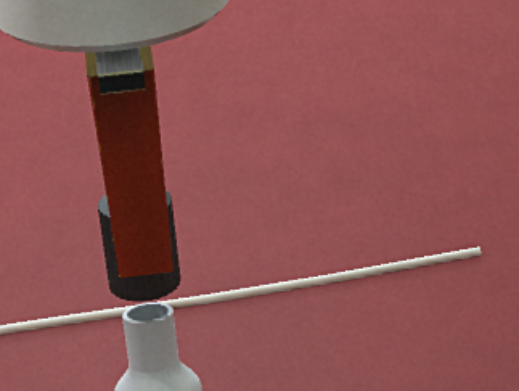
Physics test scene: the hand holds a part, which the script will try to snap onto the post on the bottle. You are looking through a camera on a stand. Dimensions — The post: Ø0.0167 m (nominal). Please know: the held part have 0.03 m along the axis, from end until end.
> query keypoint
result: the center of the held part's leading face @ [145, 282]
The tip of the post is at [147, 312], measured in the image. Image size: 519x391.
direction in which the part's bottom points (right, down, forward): [0.05, 0.86, 0.50]
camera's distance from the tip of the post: 51.6 cm
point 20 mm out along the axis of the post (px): [140, 256]
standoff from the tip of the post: 10.4 mm
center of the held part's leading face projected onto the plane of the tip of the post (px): [148, 311]

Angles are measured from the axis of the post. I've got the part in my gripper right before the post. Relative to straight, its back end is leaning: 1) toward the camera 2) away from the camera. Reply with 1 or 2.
1
